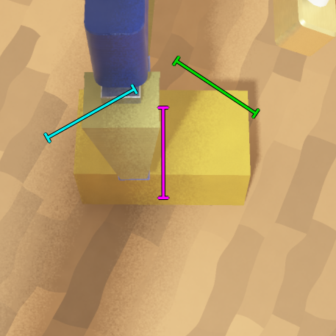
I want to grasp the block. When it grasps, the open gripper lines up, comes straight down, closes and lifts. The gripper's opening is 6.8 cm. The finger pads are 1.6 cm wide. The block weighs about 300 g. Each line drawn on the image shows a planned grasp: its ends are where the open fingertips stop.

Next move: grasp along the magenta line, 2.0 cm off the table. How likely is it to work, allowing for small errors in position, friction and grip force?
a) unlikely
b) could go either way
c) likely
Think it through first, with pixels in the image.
Open fingertips: (163, 107) and (163, 197)
Way in: clear.
The fingers overlap it by 3.0 cm from their tips.
Width at the pads: 6.0 cm
Once gripped, the pads press on it head-on.
Weight: about 300 g
Center of mass: (163, 148), 0.1 cm horizontally from the middle of where it's gripped
The pads can hold that.
Answer: c
